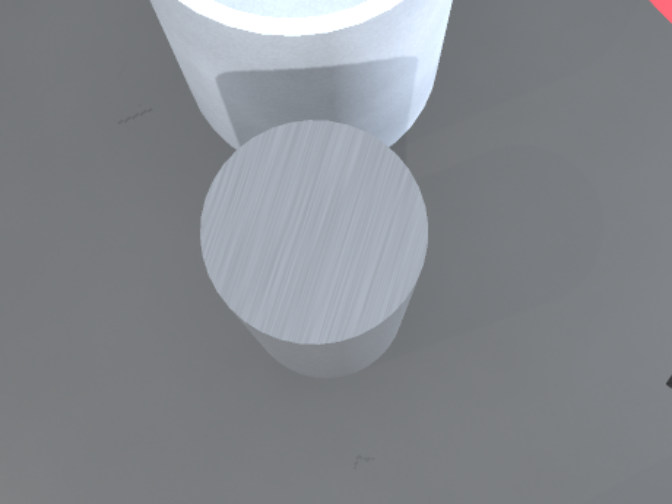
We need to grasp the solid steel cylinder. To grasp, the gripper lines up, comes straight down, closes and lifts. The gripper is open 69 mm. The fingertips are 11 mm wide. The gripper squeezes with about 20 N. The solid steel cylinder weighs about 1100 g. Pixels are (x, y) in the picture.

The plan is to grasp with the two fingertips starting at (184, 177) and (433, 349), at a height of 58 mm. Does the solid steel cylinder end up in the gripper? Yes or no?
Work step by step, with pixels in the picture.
Way in: clear.
The fingers overlap it by 34 mm from their tips.
Width at the pads: 43 mm
Once gripped, the pads press on it head-on.
Weight: about 1100 g
Center of mass: (321, 272), 1 mm horizontally from the middle of where it's gripped
The pads can hold that.
Answer: Yes
